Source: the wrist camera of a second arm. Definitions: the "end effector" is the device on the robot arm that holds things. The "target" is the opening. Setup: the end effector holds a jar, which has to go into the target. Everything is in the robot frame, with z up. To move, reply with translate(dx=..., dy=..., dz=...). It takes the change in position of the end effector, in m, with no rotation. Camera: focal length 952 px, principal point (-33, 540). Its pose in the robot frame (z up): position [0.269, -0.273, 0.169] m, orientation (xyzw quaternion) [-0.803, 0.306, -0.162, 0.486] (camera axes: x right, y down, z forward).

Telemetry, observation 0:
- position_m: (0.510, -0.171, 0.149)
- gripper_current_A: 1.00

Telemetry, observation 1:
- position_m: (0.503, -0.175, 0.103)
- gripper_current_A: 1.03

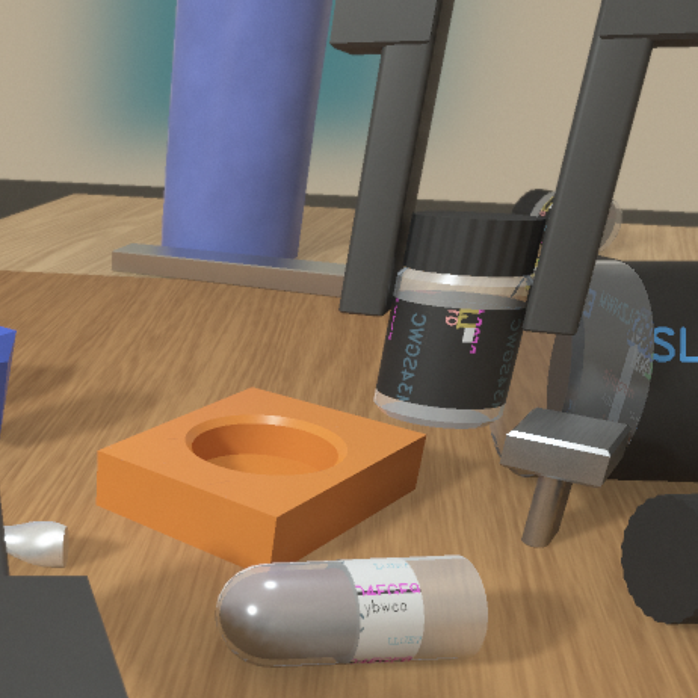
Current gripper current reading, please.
1.03 A
